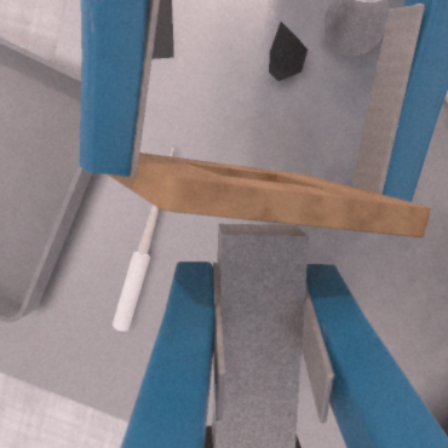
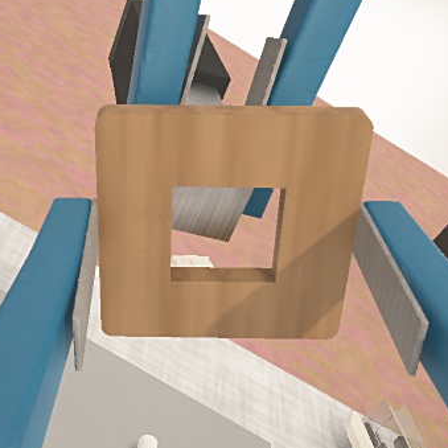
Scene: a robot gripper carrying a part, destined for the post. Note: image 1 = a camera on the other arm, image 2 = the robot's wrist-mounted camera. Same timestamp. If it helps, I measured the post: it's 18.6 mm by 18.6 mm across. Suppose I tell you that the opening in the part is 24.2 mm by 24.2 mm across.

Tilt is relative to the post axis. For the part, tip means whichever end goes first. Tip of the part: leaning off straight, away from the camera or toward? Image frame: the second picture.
Away
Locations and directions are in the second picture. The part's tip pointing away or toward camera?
away
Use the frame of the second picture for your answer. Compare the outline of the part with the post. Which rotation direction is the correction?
Clockwise
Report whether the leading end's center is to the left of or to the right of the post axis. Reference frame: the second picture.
Right
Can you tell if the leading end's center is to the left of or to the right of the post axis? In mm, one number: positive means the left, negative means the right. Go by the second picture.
-2
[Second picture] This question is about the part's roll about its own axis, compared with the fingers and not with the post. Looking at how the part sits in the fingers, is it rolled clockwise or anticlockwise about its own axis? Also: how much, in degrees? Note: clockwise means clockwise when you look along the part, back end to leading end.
0°
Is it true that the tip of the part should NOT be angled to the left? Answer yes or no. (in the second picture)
no
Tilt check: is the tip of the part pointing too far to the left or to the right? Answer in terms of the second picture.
right
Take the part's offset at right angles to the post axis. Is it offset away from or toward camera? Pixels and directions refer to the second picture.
Away
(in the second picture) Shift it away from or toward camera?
Toward
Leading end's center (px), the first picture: (247, 201)
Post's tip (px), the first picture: (260, 229)
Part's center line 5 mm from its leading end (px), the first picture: (251, 179)
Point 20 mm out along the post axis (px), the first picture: (265, 139)
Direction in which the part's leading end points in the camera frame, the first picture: [-0.15, 0.96, 0.25]
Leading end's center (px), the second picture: (223, 223)
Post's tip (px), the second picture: (207, 202)
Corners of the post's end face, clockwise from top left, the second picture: (184, 159), (258, 178), (228, 242), (157, 225)
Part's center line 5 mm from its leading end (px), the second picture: (225, 233)
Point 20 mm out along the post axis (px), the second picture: (223, 251)
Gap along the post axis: 6 mm
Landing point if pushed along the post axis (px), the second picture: (218, 208)
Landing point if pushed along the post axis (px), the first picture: (246, 228)
